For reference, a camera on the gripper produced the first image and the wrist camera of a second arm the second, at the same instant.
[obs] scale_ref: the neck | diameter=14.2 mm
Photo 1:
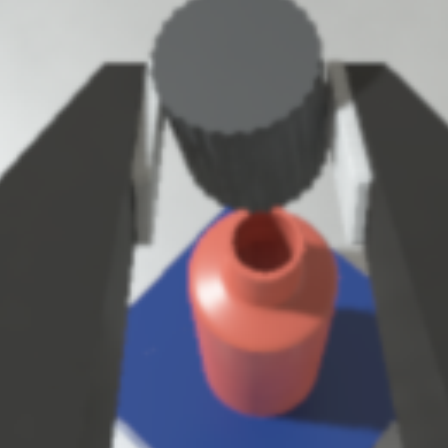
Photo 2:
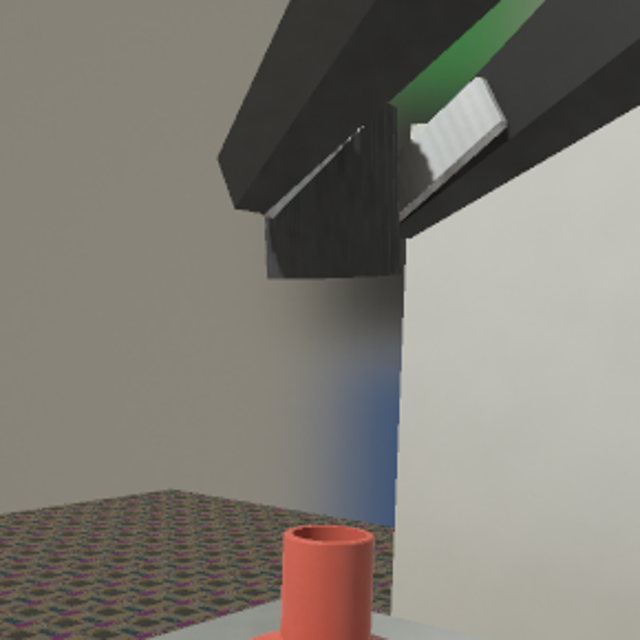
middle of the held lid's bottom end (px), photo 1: (256, 145)
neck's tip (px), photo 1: (264, 241)
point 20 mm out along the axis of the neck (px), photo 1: (265, 197)
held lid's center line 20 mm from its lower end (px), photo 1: (239, 74)
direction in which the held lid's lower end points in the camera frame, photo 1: [0.10, 0.47, 0.88]
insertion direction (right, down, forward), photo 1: [0.00, 0.48, 0.88]
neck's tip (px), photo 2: (329, 533)
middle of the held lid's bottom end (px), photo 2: (334, 276)
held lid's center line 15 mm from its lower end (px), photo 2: (330, 175)
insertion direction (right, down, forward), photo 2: [-0.04, 1.00, 0.07]
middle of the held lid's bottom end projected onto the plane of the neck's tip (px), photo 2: (324, 535)
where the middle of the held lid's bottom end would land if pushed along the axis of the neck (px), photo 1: (256, 244)

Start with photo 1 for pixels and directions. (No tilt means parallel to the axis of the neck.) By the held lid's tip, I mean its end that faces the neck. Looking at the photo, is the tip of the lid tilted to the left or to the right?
To the right.

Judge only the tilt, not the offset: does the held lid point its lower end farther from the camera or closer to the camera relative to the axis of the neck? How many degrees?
farther, 1°

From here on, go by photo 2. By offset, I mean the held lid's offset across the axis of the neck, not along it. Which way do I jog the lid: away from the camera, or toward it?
away

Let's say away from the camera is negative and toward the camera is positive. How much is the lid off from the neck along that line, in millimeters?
+1.4 mm
